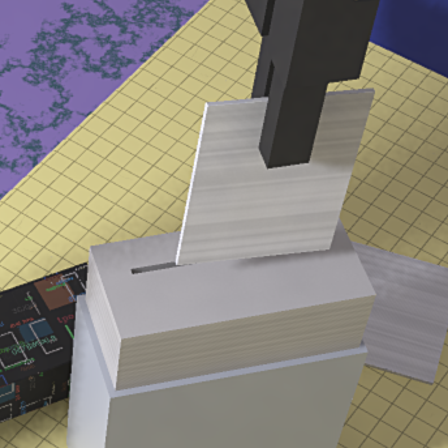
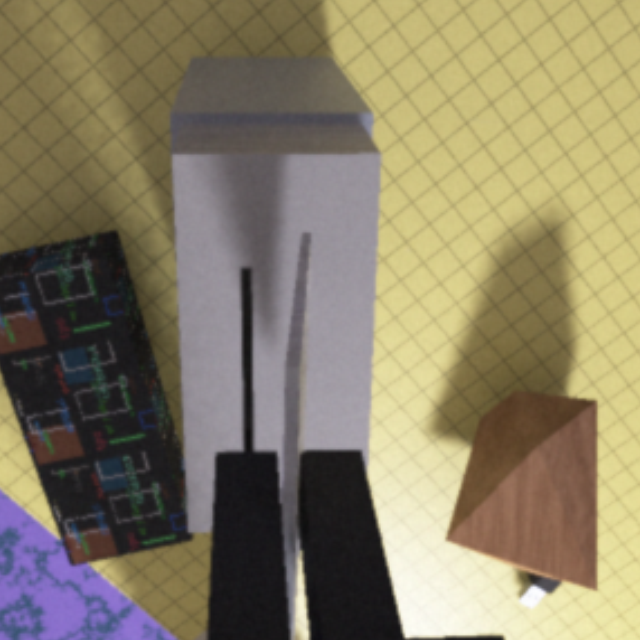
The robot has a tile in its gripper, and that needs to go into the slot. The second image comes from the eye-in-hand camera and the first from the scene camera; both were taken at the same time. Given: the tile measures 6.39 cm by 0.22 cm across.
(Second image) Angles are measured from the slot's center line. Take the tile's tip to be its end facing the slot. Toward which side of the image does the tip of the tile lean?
Right
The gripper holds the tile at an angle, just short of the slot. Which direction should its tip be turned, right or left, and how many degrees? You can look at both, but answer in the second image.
Left, 5 degrees
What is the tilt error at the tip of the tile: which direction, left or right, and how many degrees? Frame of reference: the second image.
Right, 5°
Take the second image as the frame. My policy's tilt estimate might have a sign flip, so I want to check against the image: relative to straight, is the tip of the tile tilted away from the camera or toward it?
The tip is tilted away from the camera.
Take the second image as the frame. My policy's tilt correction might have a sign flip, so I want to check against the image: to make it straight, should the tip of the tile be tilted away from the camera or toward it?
The tip should be tilted toward the camera.
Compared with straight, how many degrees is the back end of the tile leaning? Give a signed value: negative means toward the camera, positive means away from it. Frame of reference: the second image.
-4°
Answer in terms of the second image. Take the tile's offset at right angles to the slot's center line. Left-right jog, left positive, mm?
14 mm
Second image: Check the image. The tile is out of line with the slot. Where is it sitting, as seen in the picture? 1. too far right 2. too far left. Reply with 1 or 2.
1
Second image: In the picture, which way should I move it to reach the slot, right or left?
left
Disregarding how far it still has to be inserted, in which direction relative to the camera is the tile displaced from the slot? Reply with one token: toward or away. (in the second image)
toward
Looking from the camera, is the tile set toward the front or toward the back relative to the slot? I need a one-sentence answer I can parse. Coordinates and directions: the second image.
It is set toward the front.
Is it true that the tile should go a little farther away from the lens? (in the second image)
Yes
